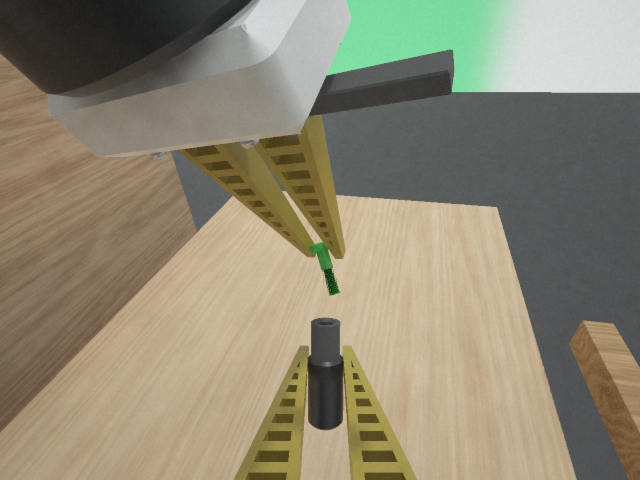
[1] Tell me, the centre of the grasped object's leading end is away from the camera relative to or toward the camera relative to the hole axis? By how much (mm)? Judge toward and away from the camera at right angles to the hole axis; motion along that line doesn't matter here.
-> away, 5.8 mm
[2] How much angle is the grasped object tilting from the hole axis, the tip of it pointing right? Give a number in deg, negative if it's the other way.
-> 17
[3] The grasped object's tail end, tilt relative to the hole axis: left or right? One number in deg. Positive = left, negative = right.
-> 17
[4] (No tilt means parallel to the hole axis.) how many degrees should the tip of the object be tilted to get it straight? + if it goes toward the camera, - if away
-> -8°
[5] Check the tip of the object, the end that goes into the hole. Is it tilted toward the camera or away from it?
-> Toward the camera
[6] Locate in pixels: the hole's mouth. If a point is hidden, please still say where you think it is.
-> (325, 321)
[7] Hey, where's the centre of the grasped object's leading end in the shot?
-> (334, 294)
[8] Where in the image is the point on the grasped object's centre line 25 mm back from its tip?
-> (319, 243)
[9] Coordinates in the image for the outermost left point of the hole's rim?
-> (317, 321)
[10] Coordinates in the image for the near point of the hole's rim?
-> (325, 324)
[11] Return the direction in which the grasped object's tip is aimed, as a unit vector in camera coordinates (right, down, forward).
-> [0.28, 0.96, -0.08]
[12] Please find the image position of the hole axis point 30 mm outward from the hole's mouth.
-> (325, 256)
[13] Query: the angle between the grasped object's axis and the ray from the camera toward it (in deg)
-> 85°
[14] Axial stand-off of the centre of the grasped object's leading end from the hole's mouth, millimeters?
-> 11.6 mm
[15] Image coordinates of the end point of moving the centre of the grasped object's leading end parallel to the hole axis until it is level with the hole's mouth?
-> (334, 318)
